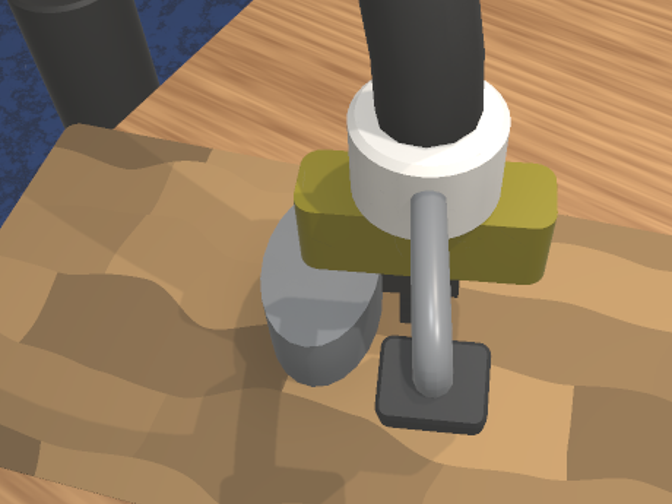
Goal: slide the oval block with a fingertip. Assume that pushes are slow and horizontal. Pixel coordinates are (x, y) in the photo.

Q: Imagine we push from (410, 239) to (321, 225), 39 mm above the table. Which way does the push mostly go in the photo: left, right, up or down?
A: left

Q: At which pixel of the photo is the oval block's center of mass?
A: (324, 285)

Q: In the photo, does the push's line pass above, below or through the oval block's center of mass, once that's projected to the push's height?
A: Above it

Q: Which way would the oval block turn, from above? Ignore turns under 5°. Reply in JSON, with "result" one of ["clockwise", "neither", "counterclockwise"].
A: {"result": "counterclockwise"}
